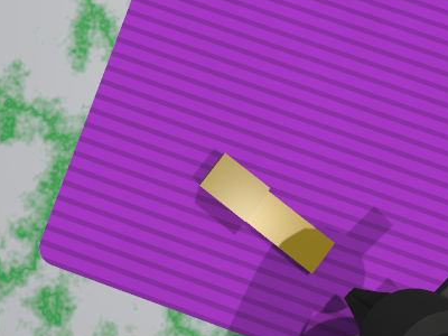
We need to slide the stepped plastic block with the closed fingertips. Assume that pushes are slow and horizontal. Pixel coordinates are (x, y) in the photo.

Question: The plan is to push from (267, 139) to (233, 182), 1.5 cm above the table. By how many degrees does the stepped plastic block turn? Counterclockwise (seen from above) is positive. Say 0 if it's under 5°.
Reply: 18
